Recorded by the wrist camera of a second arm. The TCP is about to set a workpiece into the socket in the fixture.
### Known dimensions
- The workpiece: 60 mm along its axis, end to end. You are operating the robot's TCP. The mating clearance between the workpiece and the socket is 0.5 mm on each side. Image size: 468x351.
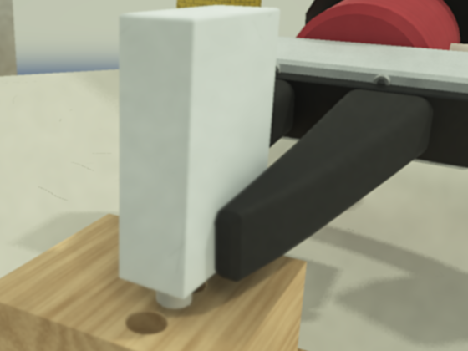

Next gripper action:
Turn the workpiece 3.2° anticlockwise, as seen from its upper end. Move the workpiece 5.7 mm to the left and 7.0 mm toward the viewer. Then guide it straight in.
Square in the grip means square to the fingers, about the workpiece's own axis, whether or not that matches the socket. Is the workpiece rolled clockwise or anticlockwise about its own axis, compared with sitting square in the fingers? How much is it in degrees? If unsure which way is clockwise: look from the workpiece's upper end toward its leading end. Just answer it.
0.0°
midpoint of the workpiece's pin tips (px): (195, 283)
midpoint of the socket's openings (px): (168, 301)
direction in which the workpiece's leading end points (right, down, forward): [-0.01, 0.95, 0.32]
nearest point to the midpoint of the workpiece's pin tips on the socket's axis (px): (168, 298)
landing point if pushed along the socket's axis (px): (194, 286)
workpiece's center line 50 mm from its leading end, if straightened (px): (203, 61)
